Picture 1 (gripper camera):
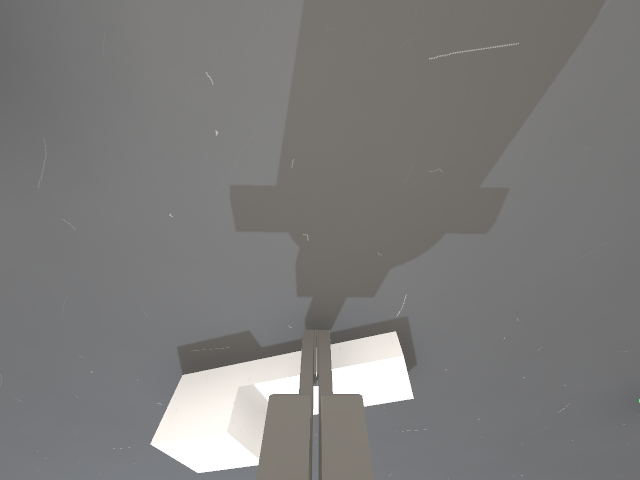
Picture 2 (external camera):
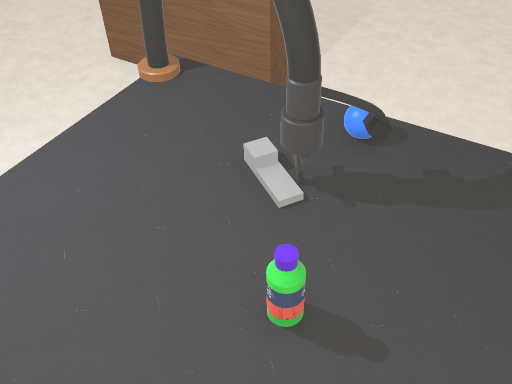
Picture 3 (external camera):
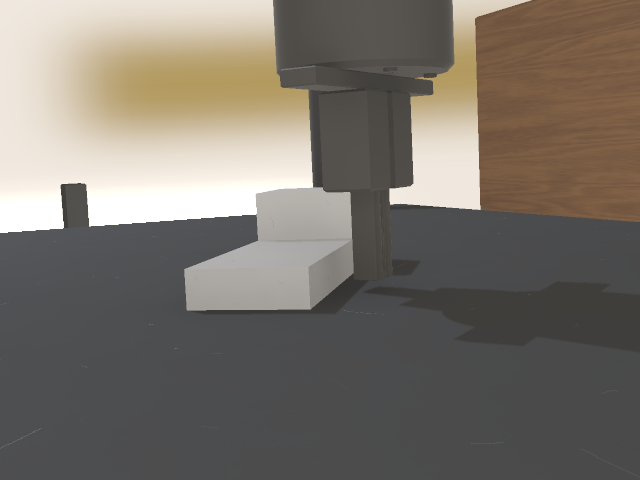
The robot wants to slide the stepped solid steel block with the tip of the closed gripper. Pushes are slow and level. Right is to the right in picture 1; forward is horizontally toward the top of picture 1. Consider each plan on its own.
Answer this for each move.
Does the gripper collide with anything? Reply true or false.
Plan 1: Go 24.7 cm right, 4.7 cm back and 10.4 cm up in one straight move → true
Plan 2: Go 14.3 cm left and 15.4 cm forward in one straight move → true
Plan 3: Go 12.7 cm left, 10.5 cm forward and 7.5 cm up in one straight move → false
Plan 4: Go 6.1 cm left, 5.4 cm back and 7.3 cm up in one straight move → false
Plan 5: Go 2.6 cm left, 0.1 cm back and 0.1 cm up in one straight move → false
